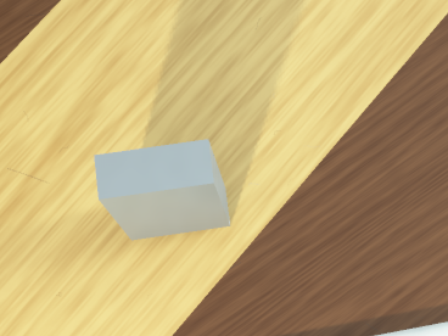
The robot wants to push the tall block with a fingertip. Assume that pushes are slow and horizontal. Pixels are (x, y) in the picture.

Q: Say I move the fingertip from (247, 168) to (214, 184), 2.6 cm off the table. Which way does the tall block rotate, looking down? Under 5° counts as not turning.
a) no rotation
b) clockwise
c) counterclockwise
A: a
